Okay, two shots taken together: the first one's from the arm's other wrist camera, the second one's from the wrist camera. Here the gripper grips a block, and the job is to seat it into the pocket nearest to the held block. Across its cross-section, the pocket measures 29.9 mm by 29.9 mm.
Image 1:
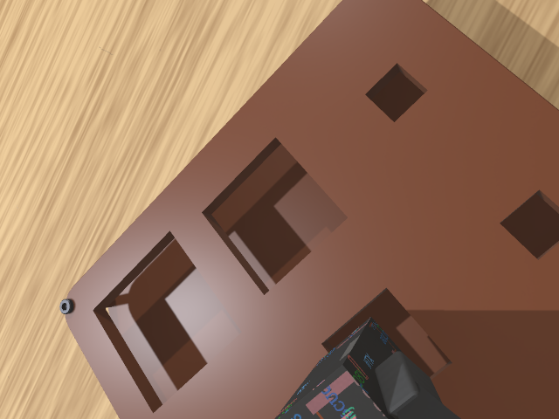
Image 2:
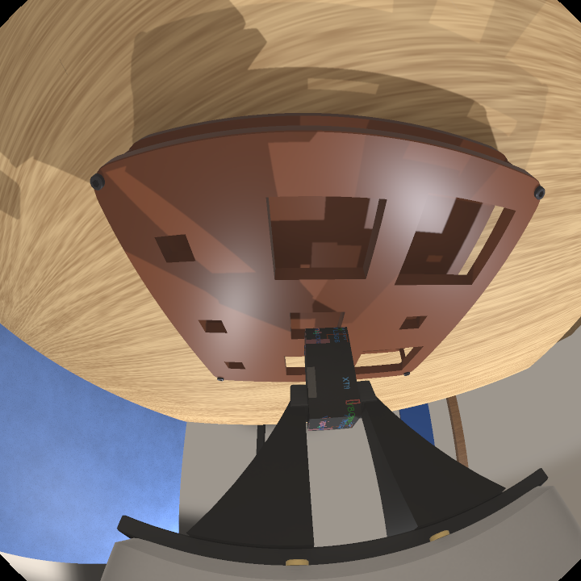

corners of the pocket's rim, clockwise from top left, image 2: [289, 312], [345, 311], [337, 338], [291, 339]
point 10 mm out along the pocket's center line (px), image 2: [317, 341]
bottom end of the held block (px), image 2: [324, 339]
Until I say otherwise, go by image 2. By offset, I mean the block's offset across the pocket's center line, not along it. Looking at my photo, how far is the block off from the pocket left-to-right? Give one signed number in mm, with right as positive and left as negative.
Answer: +4.3 mm
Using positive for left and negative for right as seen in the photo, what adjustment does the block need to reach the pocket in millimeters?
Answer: +4.3 mm
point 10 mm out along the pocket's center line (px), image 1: [377, 358]
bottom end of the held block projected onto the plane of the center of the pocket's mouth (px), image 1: [374, 362]
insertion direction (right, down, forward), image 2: [0.00, -0.77, 0.63]
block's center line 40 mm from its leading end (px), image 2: [331, 407]
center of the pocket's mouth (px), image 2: [316, 326]
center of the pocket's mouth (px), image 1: [383, 352]
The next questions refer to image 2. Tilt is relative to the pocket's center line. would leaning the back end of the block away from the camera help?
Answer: yes
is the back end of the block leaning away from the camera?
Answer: no
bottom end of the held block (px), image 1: [369, 367]
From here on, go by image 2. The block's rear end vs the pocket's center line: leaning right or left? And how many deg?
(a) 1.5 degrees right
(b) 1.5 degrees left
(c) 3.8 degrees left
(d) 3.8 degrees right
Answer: a
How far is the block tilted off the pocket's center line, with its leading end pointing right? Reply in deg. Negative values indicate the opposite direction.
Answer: -1.5
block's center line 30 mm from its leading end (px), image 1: [353, 405]
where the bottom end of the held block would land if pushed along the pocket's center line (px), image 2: [323, 326]
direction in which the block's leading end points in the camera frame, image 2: [-0.01, -0.69, 0.72]
